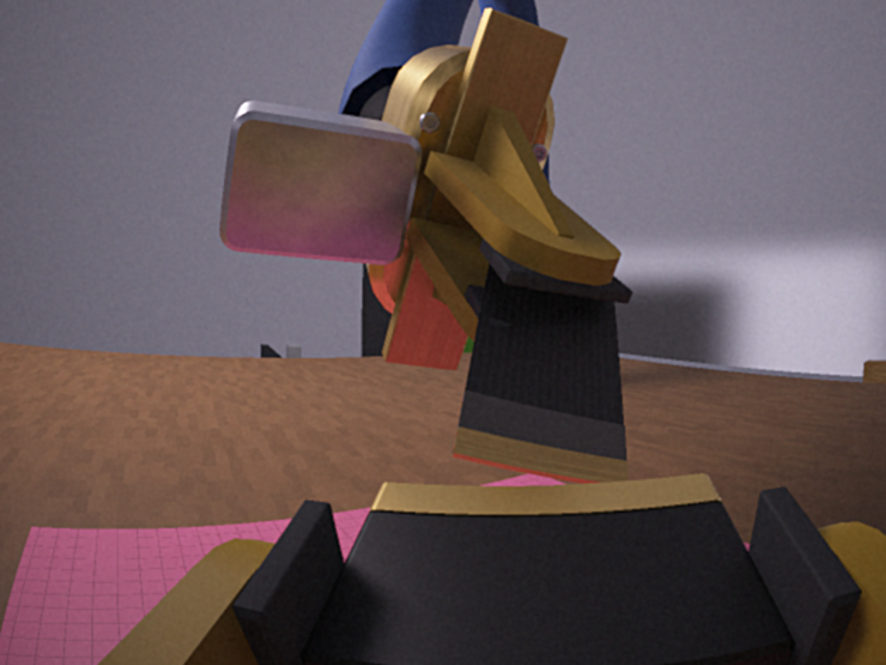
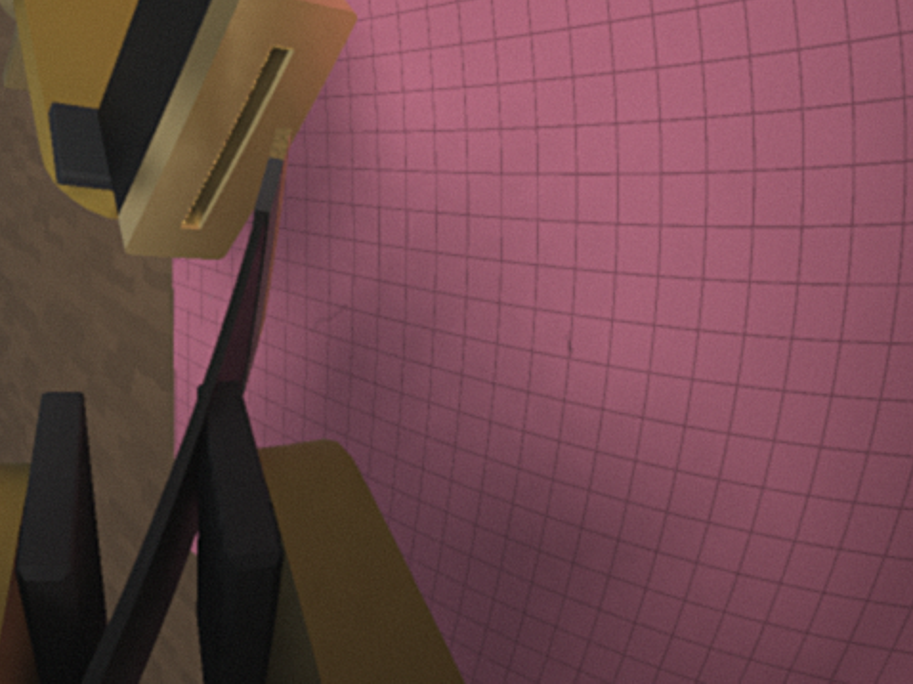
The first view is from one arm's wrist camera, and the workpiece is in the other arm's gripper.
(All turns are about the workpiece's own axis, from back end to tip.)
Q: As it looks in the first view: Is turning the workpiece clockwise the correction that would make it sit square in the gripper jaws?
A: yes
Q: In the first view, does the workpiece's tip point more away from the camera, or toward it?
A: toward
